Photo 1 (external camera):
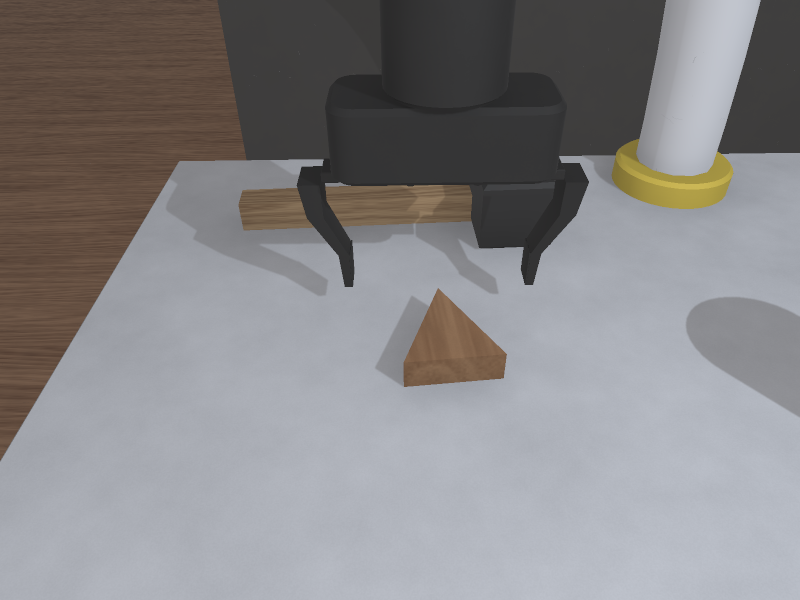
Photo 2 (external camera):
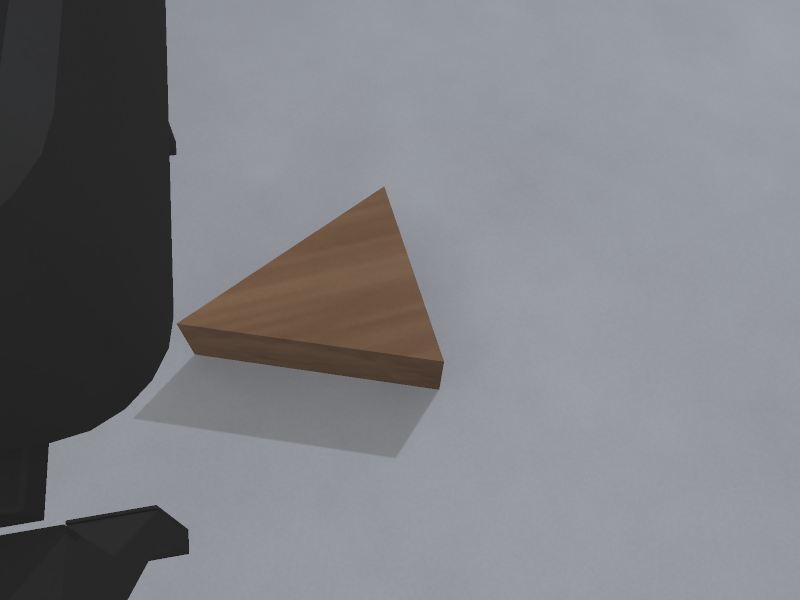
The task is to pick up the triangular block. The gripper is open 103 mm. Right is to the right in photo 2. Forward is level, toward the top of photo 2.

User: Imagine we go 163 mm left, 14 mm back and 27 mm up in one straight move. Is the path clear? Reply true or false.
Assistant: false
